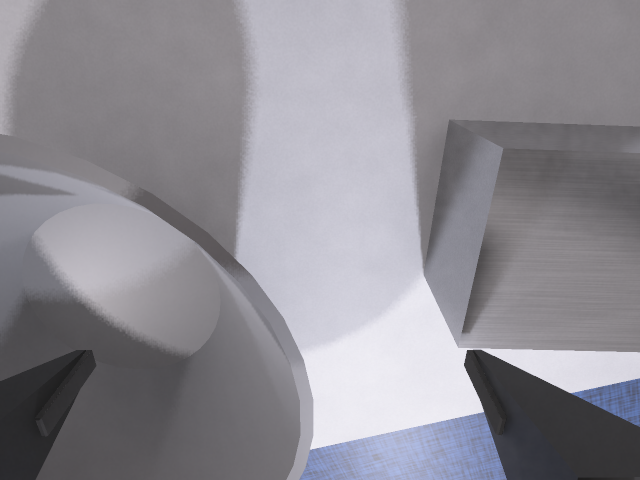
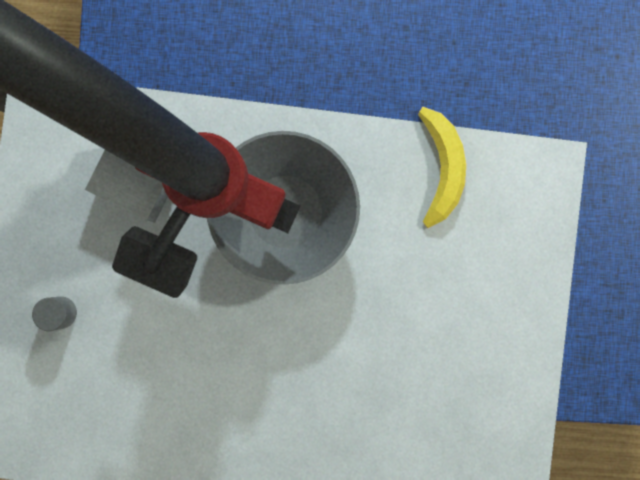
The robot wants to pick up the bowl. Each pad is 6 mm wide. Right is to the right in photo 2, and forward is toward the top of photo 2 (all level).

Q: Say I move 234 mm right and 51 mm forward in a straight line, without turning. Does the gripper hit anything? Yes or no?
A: Yes
